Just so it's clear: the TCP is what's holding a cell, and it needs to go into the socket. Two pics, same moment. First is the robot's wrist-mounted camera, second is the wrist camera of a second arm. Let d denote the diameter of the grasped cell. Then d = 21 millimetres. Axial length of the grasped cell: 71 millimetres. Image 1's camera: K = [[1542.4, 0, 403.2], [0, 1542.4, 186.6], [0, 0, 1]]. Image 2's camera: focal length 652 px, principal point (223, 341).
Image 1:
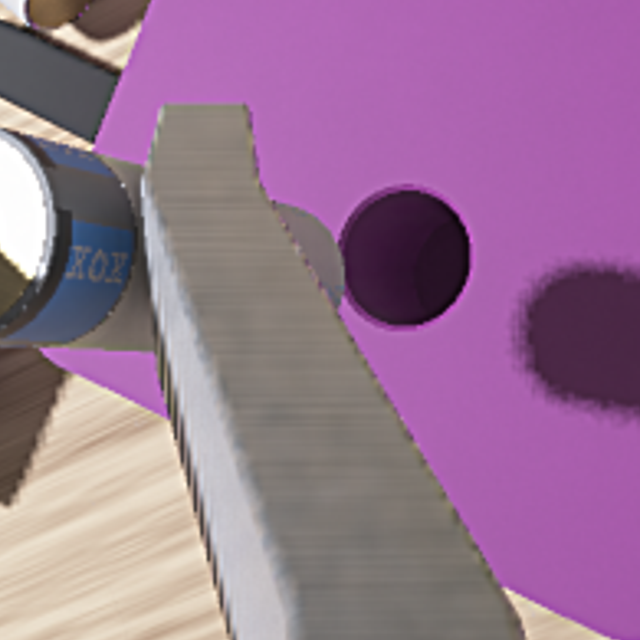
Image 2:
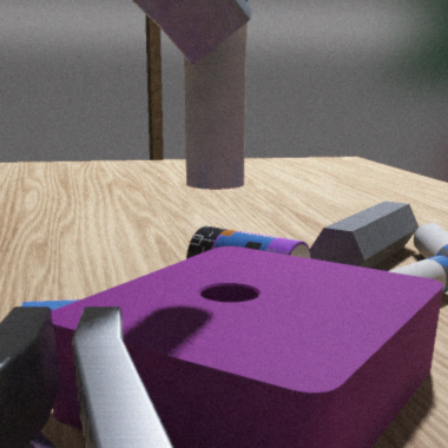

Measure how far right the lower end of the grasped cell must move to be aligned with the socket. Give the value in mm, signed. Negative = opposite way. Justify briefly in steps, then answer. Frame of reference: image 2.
Tip at (215, 185), socket at (229, 292)
Gap along the axis ≈ 38.5 mm
Pushed straight in, it lands at (214, 287)
Its miss has a component of 15.0 px left
Scale that way ≈ 2.63 px/mm
Offset = 15.0 / 2.63 = 5.7 mm
Answer: 5.7
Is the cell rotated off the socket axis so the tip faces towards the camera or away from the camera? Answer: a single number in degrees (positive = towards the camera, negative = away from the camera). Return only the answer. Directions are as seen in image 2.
0
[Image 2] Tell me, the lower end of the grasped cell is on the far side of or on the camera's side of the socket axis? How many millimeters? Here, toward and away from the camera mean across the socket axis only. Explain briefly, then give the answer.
Image 2: tip at (215, 185), socket at (229, 292)
Image 1: tip at (274, 280), socket at (404, 257)
Let g be the gap along the axis, d the offset away from image 2's camera, and s the offset to the right in image 2
s ≈ -5.7 mm
In image 2 it looks 38.3 mm out along the axis: 0.95 g + 0.31 d = 38.3
In image 1 it looks 16.3 mm out along the axis: 0.35 g + 0.85 d + 0.38 s = 16.3
Solving: g = 38.4 mm, d = 5.9 mm
Answer: Far side, 5.9 mm
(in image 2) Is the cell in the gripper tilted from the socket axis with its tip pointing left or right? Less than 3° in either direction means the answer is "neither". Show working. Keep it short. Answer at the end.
Tip at (215, 185)
30 mm back along its center line: (215, 96)
If it were straight, that would be at (215, 96)
The difference has a component of 0.8 px left
At about 2.91 px/mm, that's 0.8 / 2.91 = 0.3 mm
Its tail end leans asin(0.3 / 30) = 1° that way, so its tip points right
Answer: neither
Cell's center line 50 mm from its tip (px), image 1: (74, 249)
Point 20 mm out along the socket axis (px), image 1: (357, 245)
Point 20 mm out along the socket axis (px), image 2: (230, 239)
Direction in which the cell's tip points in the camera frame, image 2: [0.00, 0.93, 0.38]
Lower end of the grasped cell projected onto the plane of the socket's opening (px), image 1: (376, 299)
